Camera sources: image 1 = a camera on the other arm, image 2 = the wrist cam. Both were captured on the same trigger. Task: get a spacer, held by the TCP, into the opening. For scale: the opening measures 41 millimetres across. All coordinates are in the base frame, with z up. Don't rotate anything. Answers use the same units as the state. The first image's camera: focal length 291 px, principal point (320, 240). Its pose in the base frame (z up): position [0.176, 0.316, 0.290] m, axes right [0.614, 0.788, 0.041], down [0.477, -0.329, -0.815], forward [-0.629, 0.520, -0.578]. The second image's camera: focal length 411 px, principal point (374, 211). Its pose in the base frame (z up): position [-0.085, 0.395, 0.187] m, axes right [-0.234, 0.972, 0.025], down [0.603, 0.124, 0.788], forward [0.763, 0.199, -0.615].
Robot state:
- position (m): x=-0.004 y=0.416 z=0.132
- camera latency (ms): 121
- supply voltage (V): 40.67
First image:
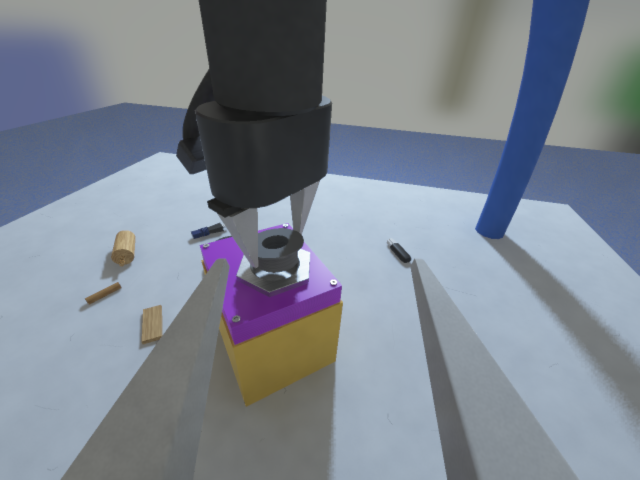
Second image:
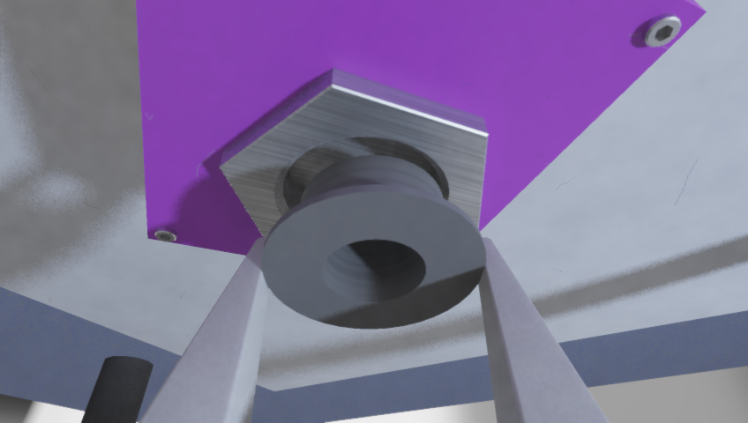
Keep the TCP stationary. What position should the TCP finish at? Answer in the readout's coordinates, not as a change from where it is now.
x=-0.004 y=0.416 z=0.132

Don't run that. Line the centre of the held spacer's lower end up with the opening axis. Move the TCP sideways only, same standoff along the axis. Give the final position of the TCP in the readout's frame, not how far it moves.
x=-0.005 y=0.413 z=0.132

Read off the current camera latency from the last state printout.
121 ms
